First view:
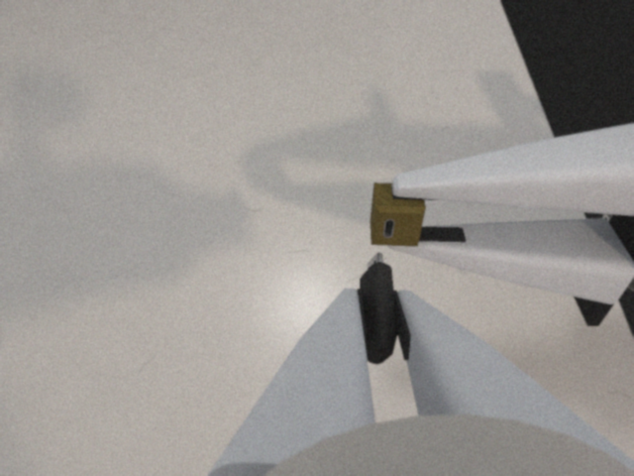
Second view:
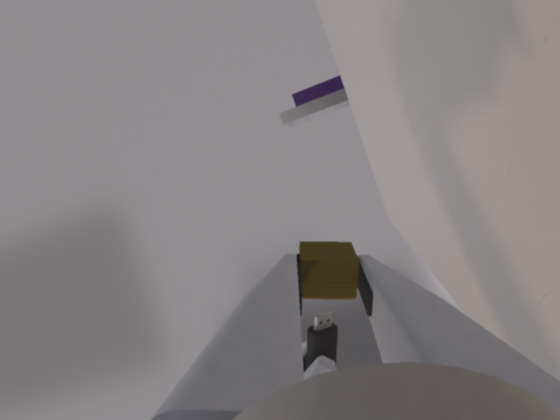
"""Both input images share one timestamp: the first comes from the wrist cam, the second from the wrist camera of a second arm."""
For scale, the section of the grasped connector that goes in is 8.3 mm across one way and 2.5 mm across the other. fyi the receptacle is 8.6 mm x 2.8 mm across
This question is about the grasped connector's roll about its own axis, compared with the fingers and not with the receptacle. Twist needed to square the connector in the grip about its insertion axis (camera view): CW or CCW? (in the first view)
CCW

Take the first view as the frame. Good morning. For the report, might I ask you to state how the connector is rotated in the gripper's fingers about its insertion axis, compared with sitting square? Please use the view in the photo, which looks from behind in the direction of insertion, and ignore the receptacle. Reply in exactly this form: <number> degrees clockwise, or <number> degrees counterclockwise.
28 degrees clockwise

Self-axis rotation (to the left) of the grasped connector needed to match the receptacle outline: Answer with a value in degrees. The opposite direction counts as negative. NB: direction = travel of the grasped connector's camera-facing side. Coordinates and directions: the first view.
28

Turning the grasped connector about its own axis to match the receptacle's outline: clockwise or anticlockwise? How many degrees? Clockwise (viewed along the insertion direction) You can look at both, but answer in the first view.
28° anticlockwise

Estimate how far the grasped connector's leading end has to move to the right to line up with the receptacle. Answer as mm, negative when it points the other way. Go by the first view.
6.1

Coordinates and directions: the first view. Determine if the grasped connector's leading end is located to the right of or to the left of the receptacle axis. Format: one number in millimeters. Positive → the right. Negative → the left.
-6.1

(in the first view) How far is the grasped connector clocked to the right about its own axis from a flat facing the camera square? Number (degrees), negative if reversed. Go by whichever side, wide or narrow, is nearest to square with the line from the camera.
35
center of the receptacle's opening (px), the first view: (388, 228)
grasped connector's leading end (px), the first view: (374, 259)
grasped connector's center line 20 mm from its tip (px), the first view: (377, 303)
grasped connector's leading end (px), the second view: (323, 313)
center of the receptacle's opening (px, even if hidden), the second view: (323, 285)
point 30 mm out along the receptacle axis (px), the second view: (321, 351)
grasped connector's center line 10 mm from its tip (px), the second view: (322, 334)
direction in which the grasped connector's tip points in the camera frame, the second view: [0.00, -0.96, -0.29]
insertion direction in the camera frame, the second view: [0.00, -0.96, -0.29]
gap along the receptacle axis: 15.8 mm
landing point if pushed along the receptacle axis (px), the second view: (324, 278)
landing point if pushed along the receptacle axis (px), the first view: (373, 229)
